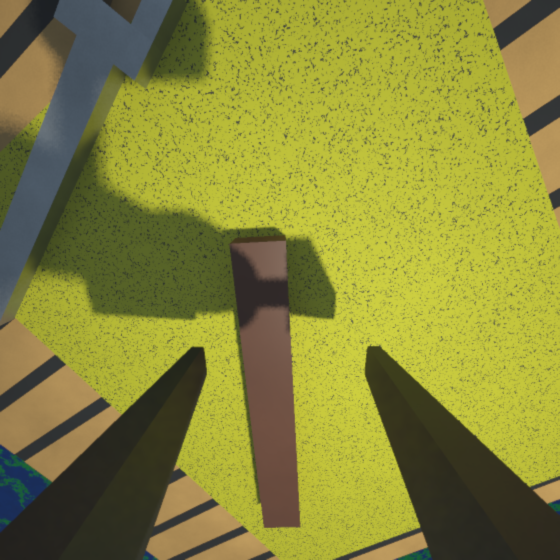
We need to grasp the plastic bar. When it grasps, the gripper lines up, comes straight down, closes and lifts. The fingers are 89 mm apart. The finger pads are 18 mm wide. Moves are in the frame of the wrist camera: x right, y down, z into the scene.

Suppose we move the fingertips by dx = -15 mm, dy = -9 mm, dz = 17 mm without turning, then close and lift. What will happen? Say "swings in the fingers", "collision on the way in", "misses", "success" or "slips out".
misses

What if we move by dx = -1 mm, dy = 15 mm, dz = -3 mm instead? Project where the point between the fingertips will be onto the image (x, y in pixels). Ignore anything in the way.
(283, 388)

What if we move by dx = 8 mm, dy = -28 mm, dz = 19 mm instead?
(297, 305)

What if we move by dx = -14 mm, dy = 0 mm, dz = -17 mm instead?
(256, 370)

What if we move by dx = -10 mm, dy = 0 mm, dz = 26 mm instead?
(269, 347)
